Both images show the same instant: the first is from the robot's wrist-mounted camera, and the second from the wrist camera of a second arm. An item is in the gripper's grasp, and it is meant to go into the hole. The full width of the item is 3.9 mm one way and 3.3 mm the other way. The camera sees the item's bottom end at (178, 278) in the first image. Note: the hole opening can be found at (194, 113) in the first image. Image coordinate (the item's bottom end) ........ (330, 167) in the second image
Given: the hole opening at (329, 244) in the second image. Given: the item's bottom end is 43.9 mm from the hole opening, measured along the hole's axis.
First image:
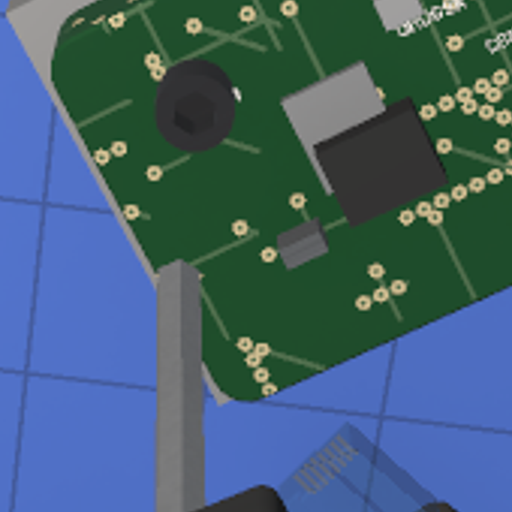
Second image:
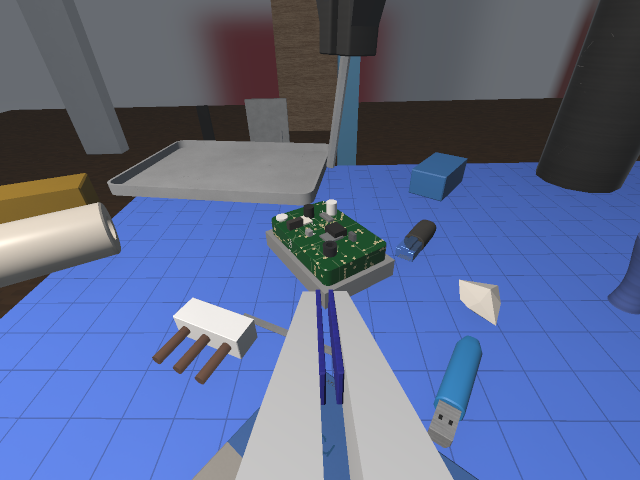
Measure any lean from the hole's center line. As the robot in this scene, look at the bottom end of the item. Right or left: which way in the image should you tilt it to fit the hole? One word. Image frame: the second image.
right

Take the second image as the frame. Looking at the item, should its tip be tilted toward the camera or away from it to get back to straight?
away

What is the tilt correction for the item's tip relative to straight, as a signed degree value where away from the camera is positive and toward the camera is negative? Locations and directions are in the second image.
+2°

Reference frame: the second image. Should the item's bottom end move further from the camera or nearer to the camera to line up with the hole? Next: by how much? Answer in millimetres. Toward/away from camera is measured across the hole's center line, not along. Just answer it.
1 mm further
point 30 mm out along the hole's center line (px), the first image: (190, 217)
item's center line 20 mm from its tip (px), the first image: (179, 411)
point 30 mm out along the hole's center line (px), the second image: (329, 194)
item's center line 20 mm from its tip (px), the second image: (336, 121)
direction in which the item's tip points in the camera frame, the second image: [-0.12, 0.84, 0.53]
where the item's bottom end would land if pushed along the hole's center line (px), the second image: (330, 245)
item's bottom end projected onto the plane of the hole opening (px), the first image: (186, 116)
